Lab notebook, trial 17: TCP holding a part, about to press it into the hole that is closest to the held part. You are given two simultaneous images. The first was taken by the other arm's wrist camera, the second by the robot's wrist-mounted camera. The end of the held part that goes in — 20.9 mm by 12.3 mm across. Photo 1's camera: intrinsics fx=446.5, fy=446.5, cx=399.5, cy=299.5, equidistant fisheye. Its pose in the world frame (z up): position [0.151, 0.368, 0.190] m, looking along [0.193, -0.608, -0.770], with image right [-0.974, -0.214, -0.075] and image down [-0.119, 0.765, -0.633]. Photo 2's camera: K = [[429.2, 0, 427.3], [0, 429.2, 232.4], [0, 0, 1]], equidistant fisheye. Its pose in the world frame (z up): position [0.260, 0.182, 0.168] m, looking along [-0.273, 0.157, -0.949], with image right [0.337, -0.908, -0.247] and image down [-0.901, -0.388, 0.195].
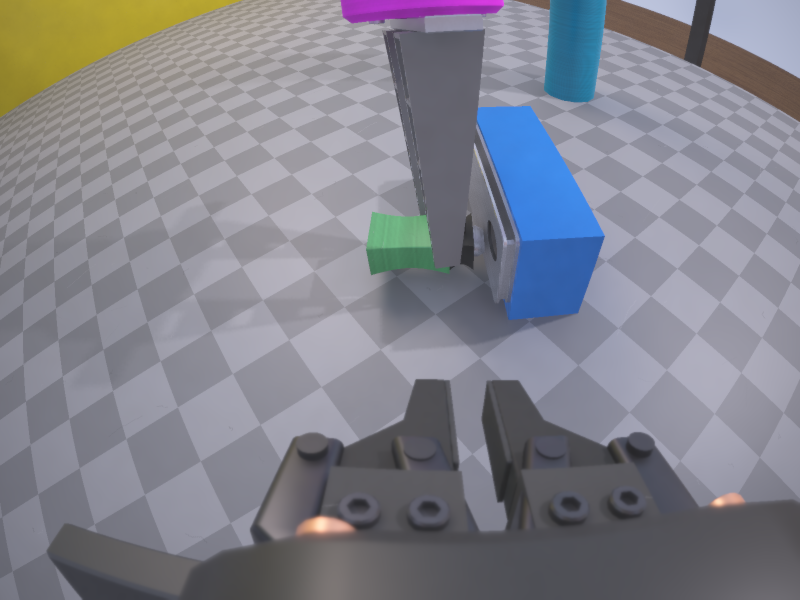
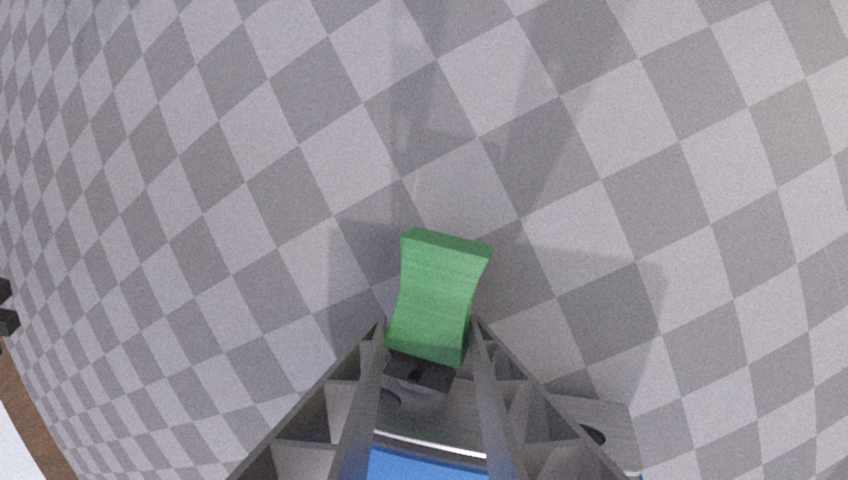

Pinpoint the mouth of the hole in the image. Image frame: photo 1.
(492, 240)
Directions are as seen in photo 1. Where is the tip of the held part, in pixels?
(483, 240)
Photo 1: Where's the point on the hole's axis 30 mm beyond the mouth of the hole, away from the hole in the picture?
(432, 244)
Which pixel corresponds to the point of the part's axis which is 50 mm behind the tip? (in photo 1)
(392, 242)
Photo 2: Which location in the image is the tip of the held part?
(417, 384)
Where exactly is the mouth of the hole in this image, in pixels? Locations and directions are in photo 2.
(370, 396)
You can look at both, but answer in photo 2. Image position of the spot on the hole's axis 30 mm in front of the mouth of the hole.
(373, 328)
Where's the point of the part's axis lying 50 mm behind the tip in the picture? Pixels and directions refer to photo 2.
(442, 271)
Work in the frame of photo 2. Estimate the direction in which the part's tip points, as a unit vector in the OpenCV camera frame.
[-0.19, 0.95, 0.23]
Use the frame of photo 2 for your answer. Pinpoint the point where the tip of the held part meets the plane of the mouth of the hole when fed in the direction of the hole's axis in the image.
(416, 386)
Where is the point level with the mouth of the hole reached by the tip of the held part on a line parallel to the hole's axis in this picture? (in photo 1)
(485, 240)
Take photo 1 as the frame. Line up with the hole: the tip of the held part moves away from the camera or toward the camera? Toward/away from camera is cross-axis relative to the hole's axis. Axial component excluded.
Toward
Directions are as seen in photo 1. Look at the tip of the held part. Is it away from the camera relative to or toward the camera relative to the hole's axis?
Away
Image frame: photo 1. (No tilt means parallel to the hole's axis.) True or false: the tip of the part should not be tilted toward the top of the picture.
False
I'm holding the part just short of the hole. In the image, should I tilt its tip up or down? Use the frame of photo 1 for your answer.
Up
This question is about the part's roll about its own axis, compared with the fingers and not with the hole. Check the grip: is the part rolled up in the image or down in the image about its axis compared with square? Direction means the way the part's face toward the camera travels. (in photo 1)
Down
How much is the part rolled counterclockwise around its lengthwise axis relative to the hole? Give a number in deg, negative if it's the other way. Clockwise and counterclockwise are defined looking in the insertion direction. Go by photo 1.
0
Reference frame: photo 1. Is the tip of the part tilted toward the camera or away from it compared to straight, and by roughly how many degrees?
Toward the camera, 5°
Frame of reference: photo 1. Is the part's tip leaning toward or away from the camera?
It's leaning toward the camera.
